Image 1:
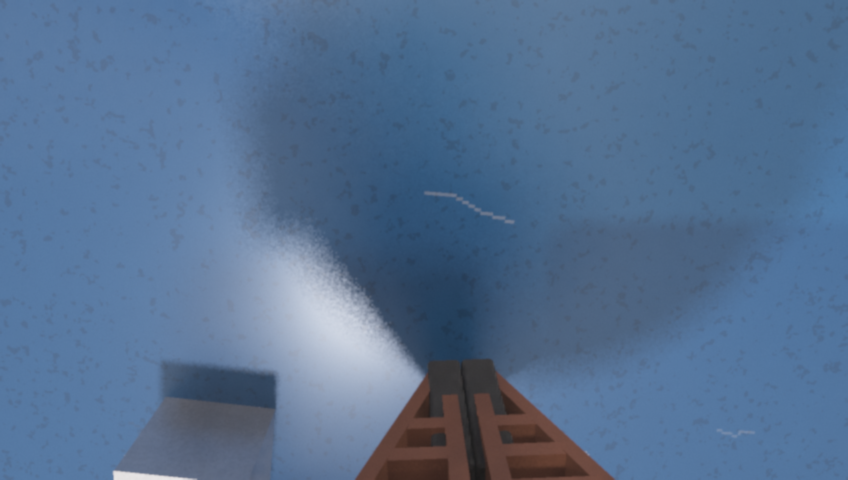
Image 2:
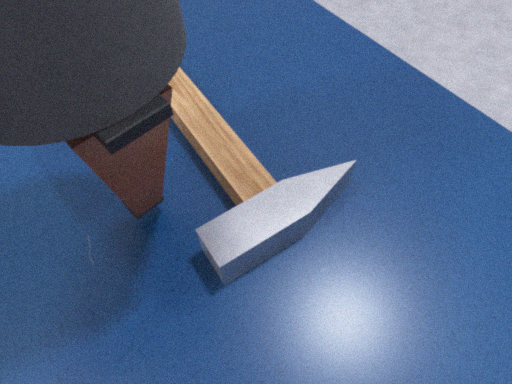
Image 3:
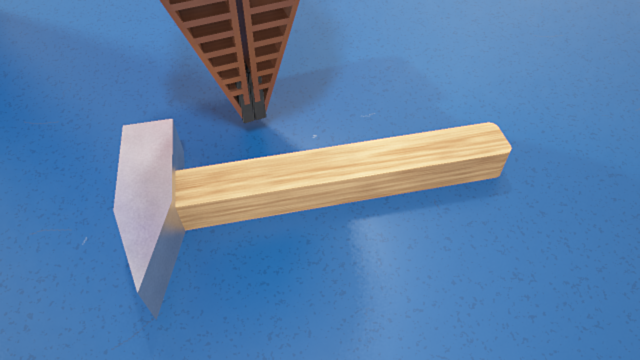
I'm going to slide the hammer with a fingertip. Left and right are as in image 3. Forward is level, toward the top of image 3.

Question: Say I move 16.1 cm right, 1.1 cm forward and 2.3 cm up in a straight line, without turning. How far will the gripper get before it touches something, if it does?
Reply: All the way
